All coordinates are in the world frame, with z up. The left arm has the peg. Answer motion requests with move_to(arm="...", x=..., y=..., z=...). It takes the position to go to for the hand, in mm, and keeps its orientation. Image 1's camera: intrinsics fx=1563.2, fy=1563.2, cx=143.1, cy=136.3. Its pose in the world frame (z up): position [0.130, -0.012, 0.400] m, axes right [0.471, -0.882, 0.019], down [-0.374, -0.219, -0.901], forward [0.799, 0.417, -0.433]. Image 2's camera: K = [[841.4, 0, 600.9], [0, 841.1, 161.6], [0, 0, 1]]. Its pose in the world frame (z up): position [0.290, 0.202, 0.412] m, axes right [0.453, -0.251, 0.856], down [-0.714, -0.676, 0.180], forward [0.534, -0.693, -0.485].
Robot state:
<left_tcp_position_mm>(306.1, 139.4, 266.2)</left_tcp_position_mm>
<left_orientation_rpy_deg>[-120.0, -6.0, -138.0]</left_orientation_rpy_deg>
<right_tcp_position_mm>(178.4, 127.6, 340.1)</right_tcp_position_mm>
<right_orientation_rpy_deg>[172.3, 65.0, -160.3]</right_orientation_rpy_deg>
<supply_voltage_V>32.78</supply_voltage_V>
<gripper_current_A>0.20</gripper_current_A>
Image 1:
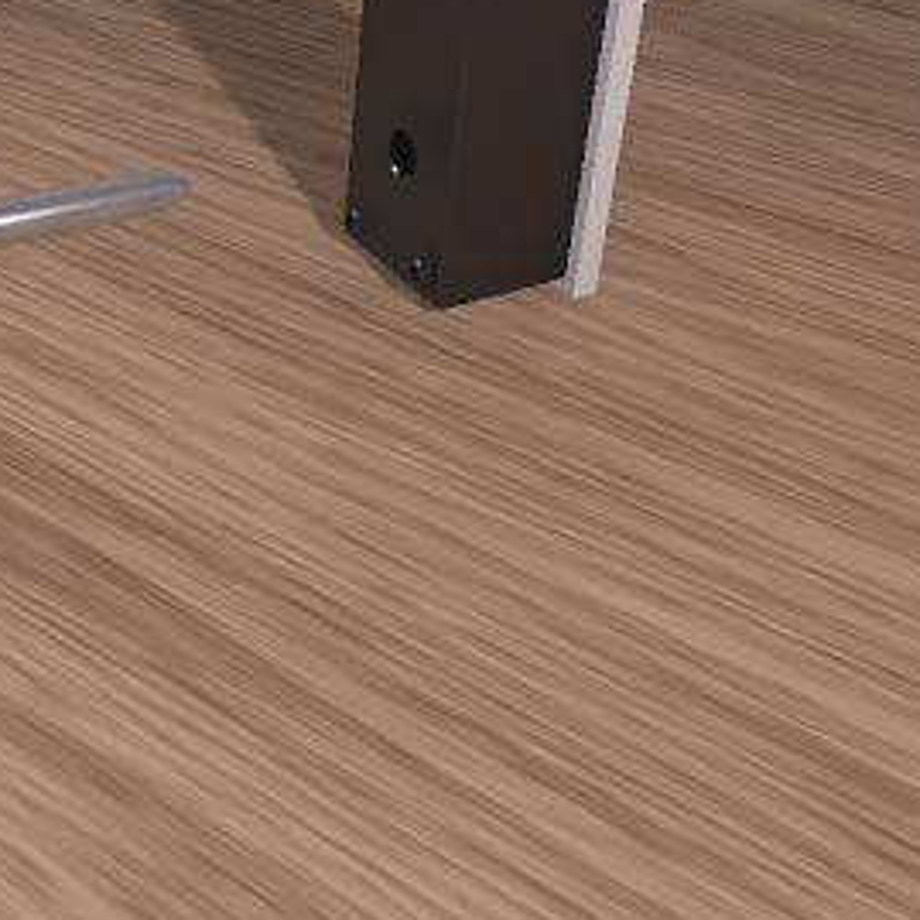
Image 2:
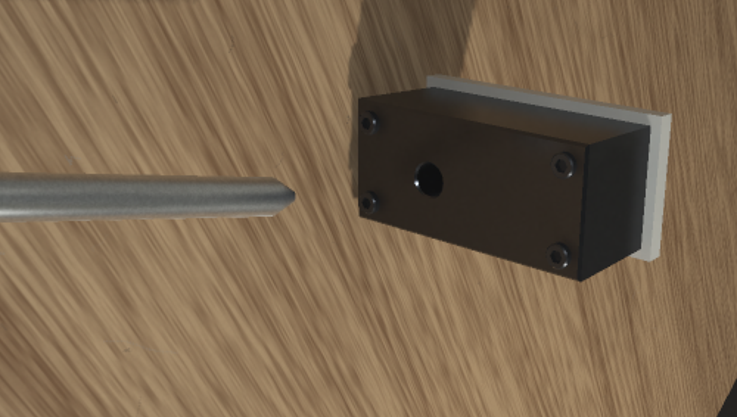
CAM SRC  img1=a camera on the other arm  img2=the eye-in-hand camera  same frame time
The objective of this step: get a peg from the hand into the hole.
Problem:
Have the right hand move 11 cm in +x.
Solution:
move_to(arm="right", x=288.4, y=127.6, z=340.1)

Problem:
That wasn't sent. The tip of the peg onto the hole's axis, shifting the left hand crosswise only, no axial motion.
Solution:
move_to(arm="left", x=303.3, y=135.6, z=266.4)
